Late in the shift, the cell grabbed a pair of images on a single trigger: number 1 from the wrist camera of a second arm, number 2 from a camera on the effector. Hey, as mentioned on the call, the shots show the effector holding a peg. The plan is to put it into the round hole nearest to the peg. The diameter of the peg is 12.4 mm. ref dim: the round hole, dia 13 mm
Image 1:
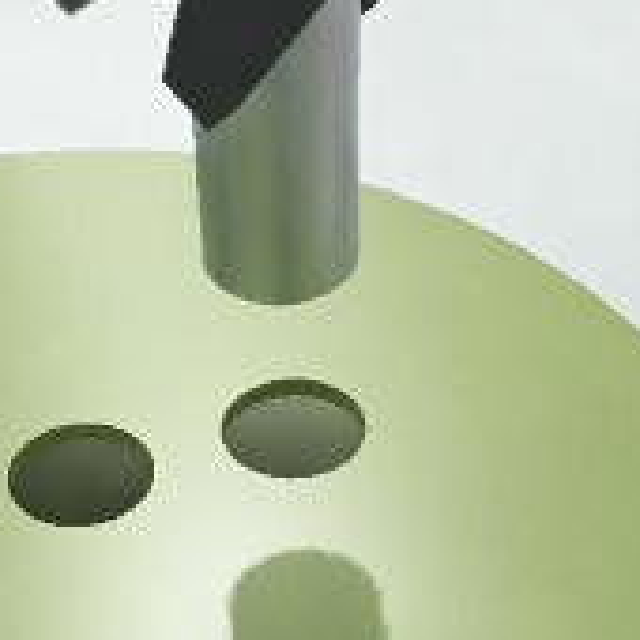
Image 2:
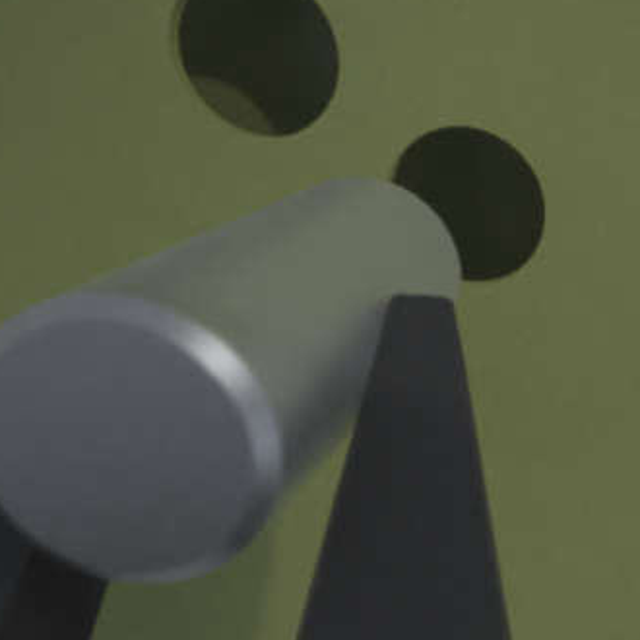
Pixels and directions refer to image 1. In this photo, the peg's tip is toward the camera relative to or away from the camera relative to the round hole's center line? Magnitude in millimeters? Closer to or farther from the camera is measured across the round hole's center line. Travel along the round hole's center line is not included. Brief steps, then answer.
Image 1: leading end at (280, 261), round hole at (293, 427)
Image 2: leading end at (370, 268), round hole at (465, 207)
Let g be the gap along the axis, d the offset away from image 1's camera, and s the offset to the right in image 1
s ≈ -0.6 mm
In image 1 it looks 12.9 mm out along the axis: 0.74 g + 0.68 d = 12.9
In image 2 it looks 7.7 mm out along the axis: 0.23 g - 0.97 d - 0.04 s = 7.7
Solving: g = 20.3 mm, d = -3.1 mm
=> Toward, 3.1 mm

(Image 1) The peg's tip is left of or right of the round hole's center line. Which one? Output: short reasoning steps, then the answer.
Leading end at (280, 261), round hole at (293, 427)
Gap along the axis ≈ 20.4 mm
Pushed straight in, it lands at (286, 451)
Its miss has a component of 7.2 px left
Scale that way ≈ 11.35 px/mm
Offset = 7.2 / 11.35 = 0.6 mm
=> Left
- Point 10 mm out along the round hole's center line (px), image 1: (290, 339)
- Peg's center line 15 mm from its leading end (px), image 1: (275, 93)
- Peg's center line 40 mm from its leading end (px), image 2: (123, 445)
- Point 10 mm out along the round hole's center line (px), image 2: (441, 226)
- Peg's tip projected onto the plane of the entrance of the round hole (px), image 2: (433, 223)
